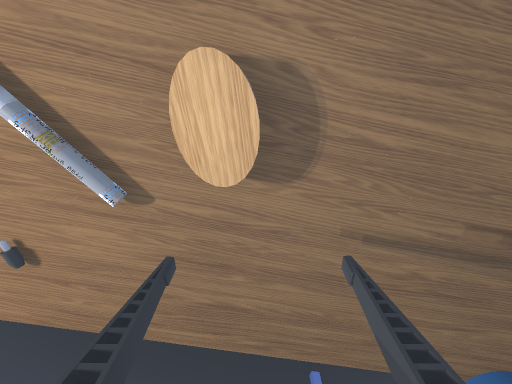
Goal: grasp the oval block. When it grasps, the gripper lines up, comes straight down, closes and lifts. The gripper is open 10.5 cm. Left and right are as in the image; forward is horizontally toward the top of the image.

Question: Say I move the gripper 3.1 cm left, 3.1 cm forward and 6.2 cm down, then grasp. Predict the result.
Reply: It slips out as the fingers close.
